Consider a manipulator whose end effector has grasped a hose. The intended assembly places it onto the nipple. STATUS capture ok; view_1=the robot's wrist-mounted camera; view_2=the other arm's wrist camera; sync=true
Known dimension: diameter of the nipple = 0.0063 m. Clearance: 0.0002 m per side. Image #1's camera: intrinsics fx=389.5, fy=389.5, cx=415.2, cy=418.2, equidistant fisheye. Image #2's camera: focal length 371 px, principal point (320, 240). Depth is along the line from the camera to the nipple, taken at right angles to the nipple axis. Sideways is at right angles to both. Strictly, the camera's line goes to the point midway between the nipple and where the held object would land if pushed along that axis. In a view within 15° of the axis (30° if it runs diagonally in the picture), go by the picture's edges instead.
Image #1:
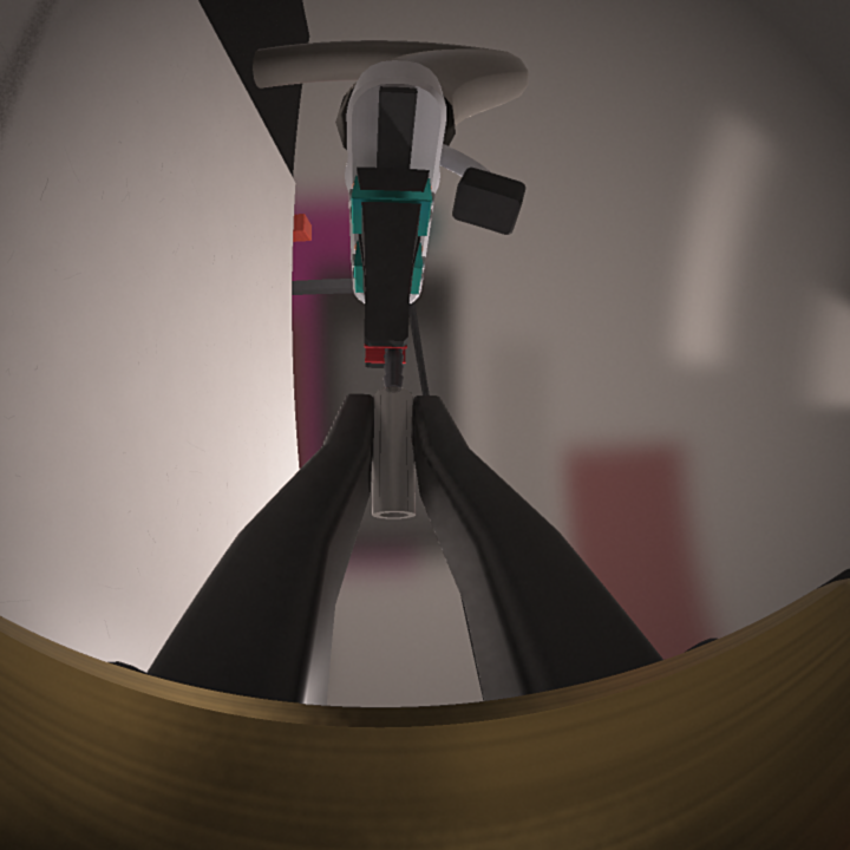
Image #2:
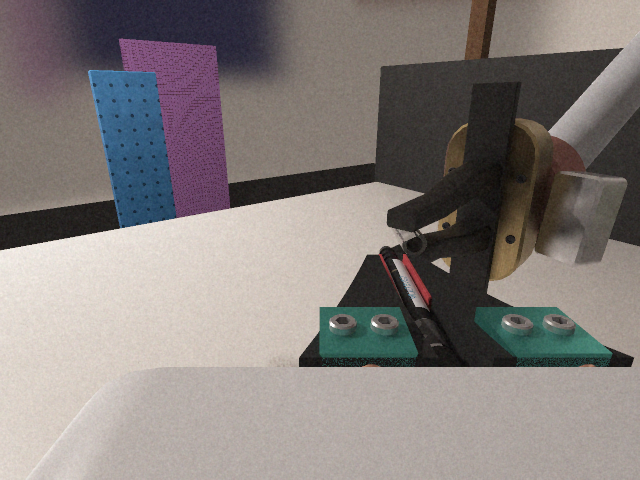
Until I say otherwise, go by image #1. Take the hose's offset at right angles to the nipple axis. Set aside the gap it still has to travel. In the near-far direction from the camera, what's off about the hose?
It's too near the camera.
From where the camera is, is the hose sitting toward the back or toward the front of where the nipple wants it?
front
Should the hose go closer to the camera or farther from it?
Farther
